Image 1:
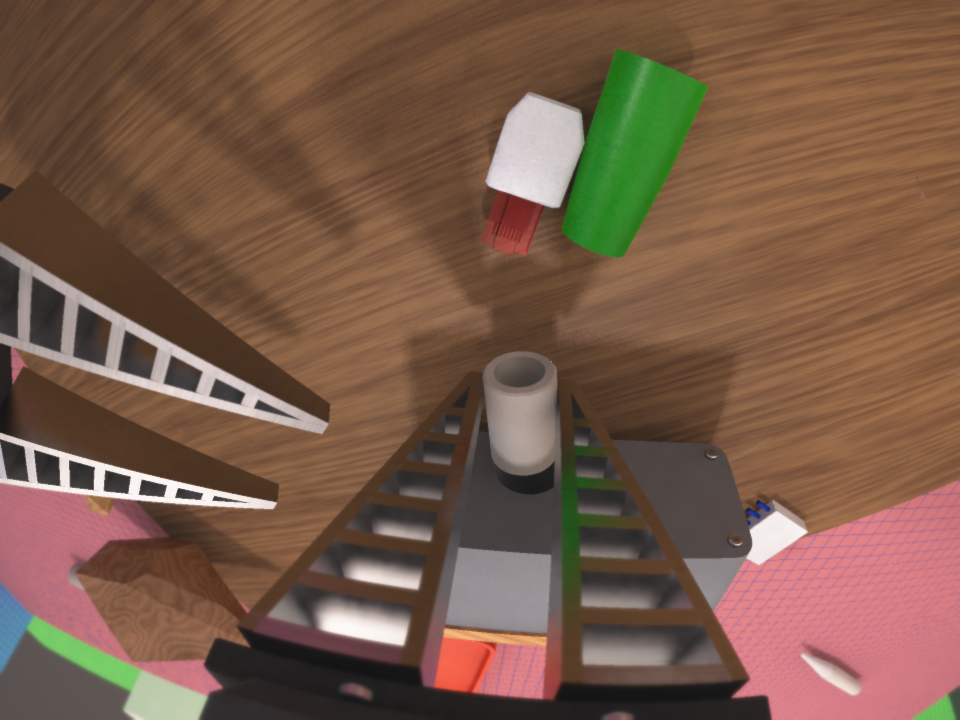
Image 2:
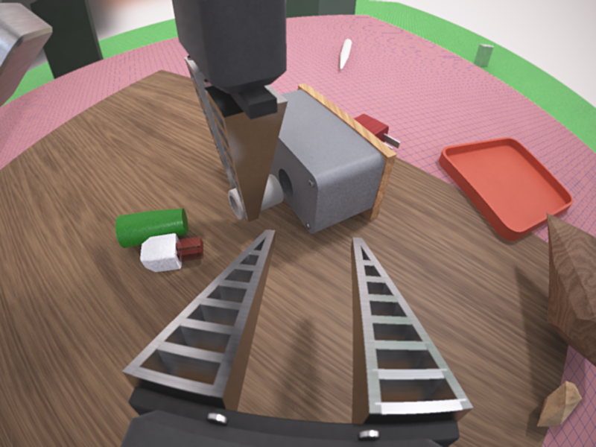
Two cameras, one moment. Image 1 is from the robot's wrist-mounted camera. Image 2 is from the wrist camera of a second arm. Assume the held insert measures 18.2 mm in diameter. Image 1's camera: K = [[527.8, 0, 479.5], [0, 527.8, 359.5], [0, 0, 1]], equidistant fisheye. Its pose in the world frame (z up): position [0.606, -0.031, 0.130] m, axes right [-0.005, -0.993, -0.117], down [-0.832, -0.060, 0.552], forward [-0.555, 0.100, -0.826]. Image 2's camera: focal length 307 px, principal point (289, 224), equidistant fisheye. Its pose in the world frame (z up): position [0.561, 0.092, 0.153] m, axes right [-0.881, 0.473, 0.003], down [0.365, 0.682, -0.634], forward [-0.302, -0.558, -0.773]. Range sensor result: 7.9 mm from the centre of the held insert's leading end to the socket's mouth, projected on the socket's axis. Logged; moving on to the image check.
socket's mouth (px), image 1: (528, 469)
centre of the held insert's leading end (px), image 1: (524, 451)
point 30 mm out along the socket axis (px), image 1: (534, 386)
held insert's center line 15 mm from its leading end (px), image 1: (521, 410)
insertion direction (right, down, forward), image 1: [0.01, 0.83, 0.56]
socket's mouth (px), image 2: (285, 183)
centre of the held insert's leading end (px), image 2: (275, 188)
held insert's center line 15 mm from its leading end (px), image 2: (253, 197)
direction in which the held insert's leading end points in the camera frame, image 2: [0.84, -0.40, 0.37]
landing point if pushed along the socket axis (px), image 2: (286, 184)
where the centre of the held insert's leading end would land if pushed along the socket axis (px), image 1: (522, 470)

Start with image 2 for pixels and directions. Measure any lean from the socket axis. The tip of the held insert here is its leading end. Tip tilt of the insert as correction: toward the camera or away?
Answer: As correction, the tip should be tilted 5° toward the camera.

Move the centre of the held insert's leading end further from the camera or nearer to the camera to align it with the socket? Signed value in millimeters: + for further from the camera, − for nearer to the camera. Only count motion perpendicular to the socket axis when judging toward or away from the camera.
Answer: 2

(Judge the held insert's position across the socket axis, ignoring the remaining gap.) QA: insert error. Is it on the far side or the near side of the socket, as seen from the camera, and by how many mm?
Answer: Near side, 2 mm

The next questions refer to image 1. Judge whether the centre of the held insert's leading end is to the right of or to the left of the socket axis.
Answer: left

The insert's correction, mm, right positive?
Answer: 2 mm

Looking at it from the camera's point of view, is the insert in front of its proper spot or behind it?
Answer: front
